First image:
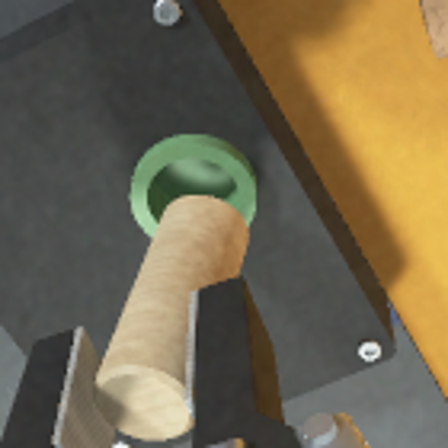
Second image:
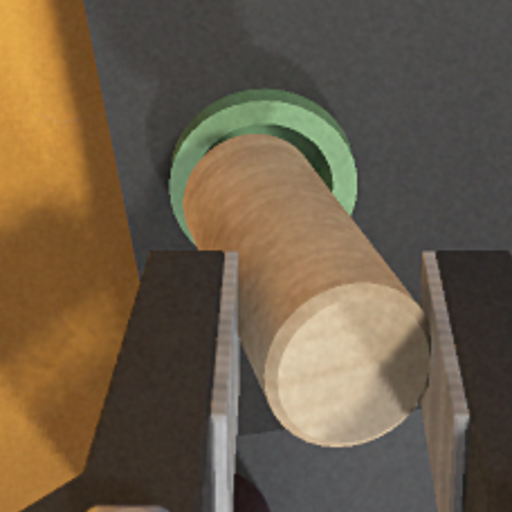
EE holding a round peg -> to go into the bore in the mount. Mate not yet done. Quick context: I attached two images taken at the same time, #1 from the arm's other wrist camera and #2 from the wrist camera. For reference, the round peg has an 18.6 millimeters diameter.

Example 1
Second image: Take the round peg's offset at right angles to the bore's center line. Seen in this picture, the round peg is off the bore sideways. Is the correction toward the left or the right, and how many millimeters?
Toward the right, 2.2 mm
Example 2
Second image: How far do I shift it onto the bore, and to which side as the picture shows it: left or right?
2.2 mm to the right
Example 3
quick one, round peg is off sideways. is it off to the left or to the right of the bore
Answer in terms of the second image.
to the left
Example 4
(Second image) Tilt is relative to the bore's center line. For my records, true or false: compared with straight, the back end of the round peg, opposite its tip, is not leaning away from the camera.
True
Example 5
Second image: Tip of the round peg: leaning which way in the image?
Left
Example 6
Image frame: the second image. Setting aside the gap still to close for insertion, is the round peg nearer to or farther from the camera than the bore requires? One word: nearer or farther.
nearer
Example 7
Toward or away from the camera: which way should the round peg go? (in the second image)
Away from the camera
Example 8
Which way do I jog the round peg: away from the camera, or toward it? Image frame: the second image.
away
